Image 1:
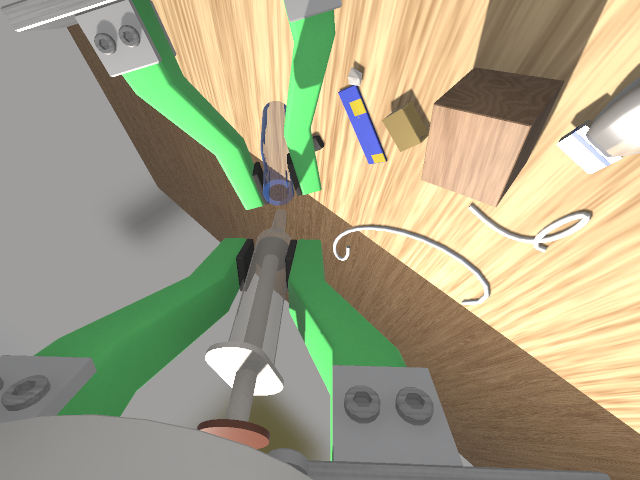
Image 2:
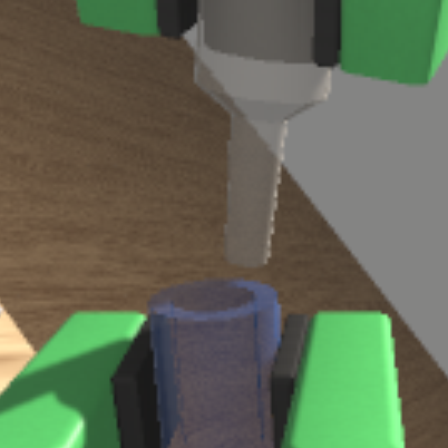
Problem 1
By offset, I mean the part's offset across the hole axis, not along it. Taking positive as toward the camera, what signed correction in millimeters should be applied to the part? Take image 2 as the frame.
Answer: +9.0 mm
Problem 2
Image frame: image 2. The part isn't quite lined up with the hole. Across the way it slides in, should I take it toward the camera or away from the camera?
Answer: toward
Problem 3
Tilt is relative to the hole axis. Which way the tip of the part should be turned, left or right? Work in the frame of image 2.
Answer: It should be turned to the right.
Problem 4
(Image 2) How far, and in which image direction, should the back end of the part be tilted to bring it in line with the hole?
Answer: 8° to the left
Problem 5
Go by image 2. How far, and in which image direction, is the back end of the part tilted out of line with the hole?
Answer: 8° to the right
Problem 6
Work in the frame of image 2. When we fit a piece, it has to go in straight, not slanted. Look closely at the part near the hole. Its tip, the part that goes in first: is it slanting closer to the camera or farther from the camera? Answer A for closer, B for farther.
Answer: B
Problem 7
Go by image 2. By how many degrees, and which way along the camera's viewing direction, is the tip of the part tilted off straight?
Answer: 4° away from the camera
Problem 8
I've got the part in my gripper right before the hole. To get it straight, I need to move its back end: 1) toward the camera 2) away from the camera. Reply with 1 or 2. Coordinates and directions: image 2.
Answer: 2
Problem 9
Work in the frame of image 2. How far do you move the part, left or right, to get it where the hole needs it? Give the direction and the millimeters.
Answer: 3.7 mm left
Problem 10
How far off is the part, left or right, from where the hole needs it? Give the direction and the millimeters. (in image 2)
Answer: 3.7 mm right
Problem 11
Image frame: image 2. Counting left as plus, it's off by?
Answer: -3.7 mm
